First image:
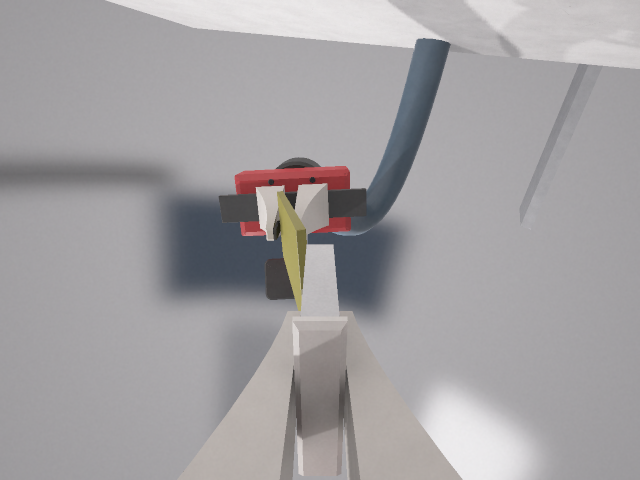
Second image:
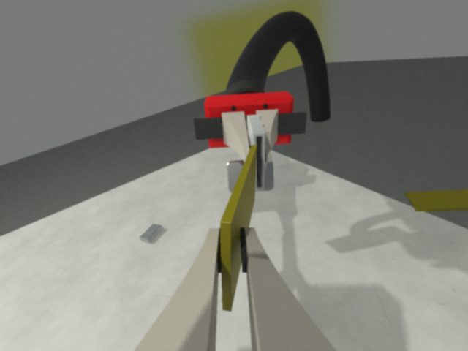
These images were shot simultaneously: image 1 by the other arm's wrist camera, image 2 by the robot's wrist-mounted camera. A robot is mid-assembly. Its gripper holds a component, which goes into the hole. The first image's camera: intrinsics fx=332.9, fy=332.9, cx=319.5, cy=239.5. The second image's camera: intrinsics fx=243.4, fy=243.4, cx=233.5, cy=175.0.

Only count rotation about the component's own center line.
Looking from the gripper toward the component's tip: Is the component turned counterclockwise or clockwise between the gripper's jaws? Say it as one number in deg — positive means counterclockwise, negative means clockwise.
-1
